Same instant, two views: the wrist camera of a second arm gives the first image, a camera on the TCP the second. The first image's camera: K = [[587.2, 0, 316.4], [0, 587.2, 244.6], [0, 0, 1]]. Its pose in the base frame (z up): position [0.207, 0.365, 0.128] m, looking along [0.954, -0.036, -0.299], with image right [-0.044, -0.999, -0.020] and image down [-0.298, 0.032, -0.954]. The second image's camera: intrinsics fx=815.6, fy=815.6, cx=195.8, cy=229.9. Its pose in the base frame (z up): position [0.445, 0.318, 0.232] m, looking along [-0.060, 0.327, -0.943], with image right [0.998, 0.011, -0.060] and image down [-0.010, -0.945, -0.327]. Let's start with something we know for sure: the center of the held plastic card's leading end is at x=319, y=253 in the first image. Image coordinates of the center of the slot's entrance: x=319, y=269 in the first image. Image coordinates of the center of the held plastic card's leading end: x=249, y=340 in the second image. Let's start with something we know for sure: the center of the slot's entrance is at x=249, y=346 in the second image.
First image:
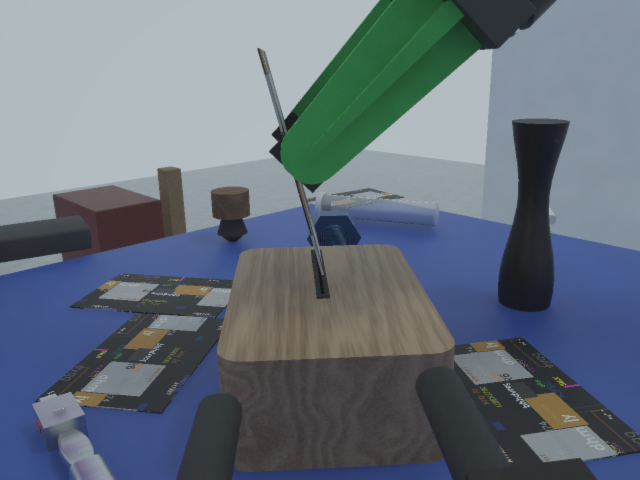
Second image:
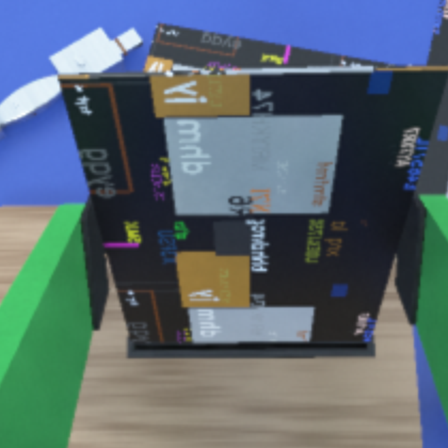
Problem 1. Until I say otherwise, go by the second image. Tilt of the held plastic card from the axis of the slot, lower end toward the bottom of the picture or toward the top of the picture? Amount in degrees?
14° down
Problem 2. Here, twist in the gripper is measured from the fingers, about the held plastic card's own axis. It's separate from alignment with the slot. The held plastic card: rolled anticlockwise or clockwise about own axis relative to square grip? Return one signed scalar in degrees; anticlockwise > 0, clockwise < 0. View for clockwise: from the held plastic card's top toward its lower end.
-1
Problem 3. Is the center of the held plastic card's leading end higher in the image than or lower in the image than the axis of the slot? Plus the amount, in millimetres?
0.1 mm lower
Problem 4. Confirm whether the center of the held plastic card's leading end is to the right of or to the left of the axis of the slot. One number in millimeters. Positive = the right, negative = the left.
0.0
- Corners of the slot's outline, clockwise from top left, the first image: x=315, y=251, x=317, y=251, x=324, y=292, x=321, y=292
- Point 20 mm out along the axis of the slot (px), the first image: x=318, y=225
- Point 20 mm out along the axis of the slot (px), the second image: x=250, y=327
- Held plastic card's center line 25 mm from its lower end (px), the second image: x=250, y=286
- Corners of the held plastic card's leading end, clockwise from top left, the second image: x=137, y=339, x=364, y=337, x=364, y=341, x=137, y=342
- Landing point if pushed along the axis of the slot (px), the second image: x=249, y=346
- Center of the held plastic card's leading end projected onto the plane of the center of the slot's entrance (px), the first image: x=319, y=269
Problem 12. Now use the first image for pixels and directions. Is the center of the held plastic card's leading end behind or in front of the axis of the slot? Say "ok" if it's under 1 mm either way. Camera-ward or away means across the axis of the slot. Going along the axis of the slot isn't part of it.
ok
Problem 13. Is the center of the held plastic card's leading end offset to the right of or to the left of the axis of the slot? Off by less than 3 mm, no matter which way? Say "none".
none
